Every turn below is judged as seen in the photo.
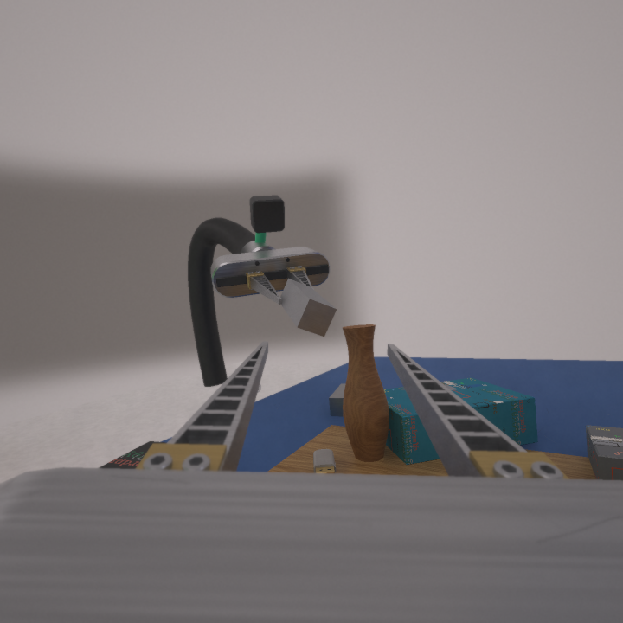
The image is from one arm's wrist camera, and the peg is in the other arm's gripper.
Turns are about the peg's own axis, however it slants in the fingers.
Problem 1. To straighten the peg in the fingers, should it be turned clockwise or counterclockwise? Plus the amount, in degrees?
Counterclockwise, 28°
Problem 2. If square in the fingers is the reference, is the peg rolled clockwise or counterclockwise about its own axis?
Clockwise
